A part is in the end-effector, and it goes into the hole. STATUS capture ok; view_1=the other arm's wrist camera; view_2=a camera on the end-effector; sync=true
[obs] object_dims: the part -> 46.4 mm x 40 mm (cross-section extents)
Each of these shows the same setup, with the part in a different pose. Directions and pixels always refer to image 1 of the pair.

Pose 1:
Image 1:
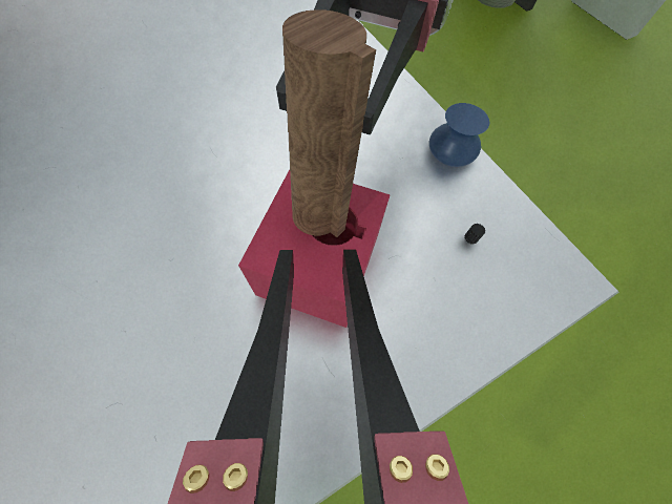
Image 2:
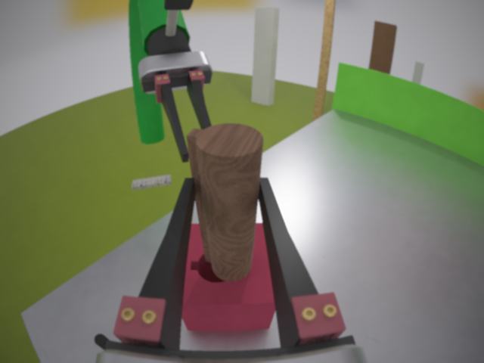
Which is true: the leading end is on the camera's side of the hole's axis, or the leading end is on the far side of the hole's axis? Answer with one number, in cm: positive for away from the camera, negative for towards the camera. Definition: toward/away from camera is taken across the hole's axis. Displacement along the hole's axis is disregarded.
0.56

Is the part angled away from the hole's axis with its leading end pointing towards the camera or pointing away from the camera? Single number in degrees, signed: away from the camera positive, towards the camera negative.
-5
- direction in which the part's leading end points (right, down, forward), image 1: [-0.09, 0.51, 0.85]

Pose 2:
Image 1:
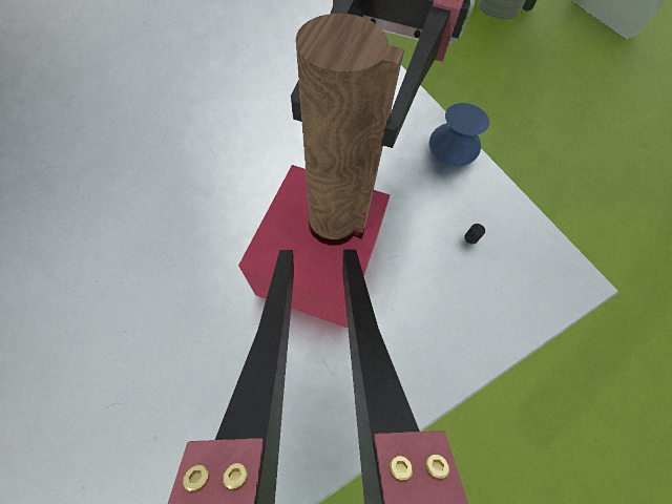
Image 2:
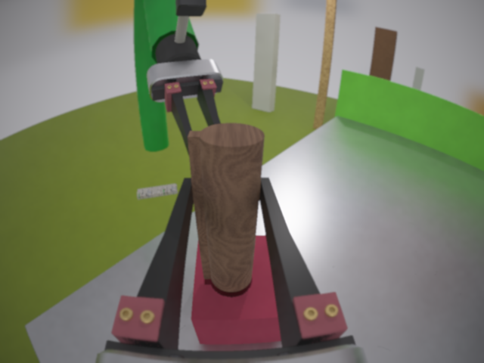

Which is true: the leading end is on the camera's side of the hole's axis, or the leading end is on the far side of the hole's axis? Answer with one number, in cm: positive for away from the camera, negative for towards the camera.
0.00

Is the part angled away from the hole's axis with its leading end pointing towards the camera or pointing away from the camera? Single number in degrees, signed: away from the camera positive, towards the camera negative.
0
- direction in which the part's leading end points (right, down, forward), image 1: [-0.04, 0.43, 0.90]

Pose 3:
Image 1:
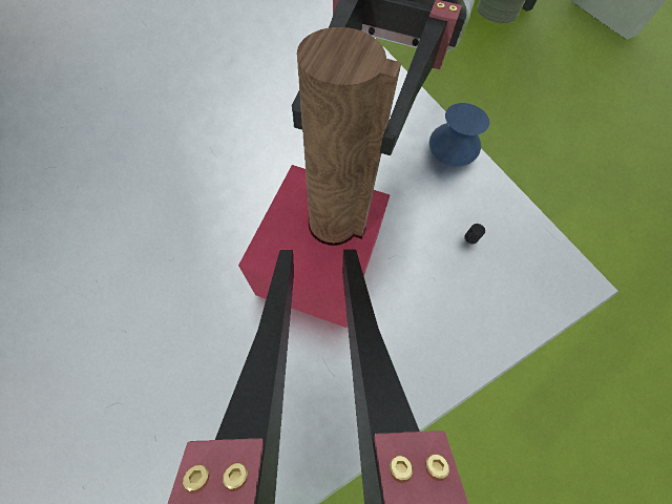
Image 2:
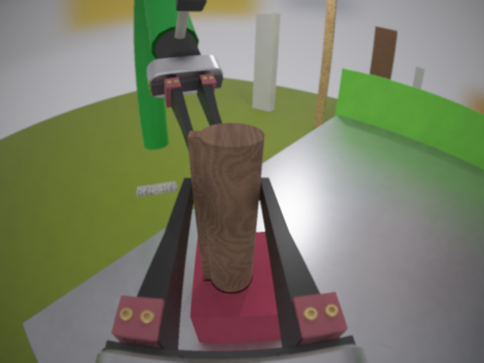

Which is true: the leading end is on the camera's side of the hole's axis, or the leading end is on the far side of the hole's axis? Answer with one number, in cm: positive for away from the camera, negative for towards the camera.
0.00

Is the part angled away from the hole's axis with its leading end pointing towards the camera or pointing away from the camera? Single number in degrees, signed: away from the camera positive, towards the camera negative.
0
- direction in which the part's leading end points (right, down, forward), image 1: [-0.04, 0.43, 0.90]

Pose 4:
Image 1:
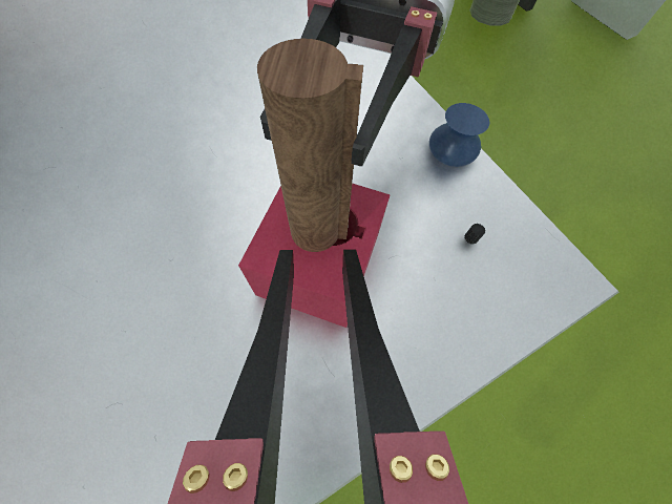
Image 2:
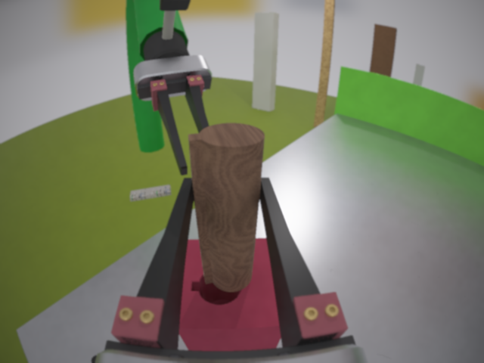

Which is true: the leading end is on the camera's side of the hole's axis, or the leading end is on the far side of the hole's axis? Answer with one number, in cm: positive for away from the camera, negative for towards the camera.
-0.75

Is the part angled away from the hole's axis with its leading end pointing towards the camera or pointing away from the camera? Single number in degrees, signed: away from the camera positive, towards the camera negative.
0
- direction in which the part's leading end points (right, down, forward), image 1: [-0.03, 0.44, 0.90]

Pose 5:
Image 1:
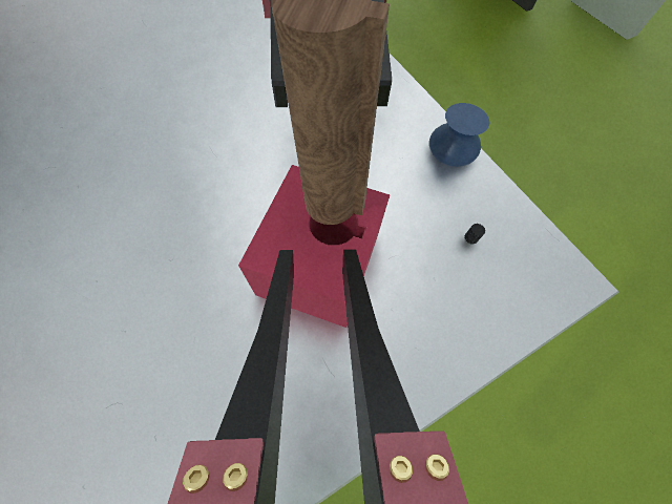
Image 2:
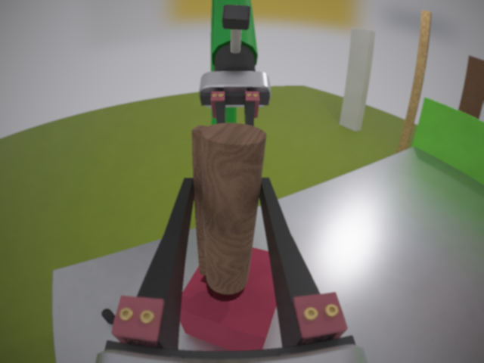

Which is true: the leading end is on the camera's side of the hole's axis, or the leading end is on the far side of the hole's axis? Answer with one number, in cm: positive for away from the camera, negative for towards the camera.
0.55

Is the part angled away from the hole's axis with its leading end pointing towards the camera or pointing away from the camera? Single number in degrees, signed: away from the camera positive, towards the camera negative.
1
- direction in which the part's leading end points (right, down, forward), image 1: [0.00, 0.42, 0.91]

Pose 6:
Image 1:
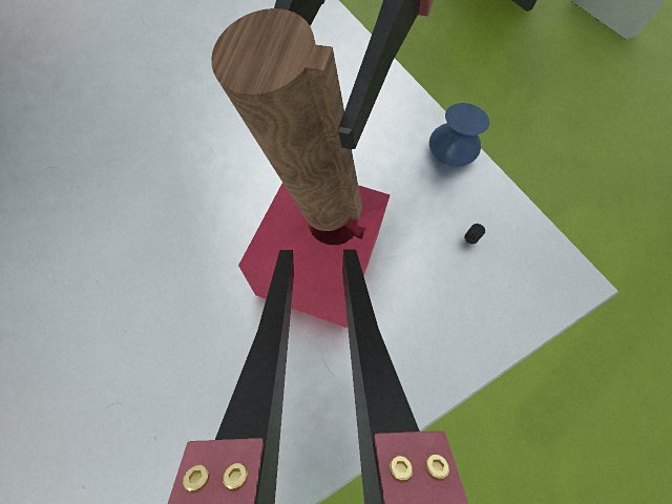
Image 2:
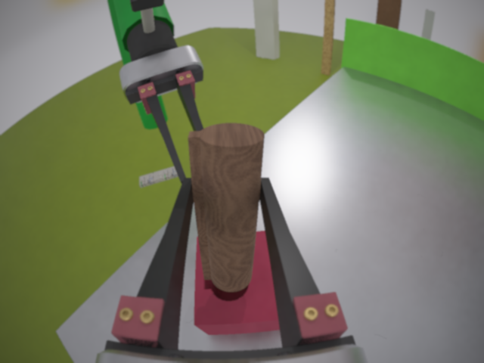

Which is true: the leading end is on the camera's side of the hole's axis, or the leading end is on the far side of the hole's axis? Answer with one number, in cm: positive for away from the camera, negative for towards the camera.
0.13

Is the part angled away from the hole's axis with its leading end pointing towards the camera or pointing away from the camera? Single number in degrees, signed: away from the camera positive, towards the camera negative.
10
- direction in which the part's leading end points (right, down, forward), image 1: [0.14, 0.27, 0.95]
